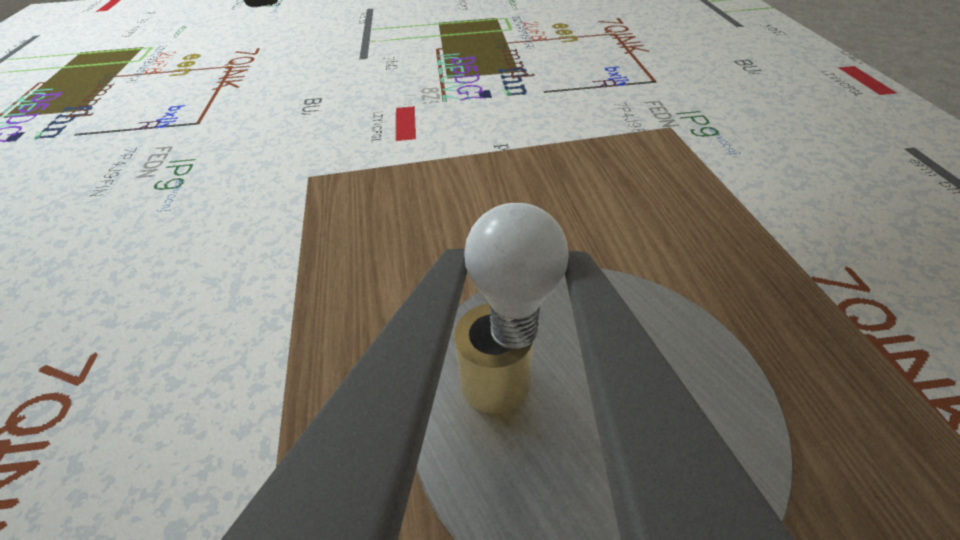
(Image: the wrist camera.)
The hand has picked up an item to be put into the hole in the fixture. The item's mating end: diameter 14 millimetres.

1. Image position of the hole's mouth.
(493, 333)

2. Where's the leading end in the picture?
(514, 331)

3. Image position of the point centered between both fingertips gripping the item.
(516, 256)

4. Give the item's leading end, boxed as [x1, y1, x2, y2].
[491, 313, 537, 349]

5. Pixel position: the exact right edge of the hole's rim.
(519, 333)

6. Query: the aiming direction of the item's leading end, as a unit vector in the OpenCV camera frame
[0.03, 0.72, 0.69]

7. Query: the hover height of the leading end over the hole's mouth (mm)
1 mm

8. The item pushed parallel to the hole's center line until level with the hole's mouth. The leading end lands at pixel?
(514, 333)

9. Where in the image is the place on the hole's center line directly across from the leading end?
(493, 331)

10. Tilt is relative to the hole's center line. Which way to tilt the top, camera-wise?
Toward the camera.
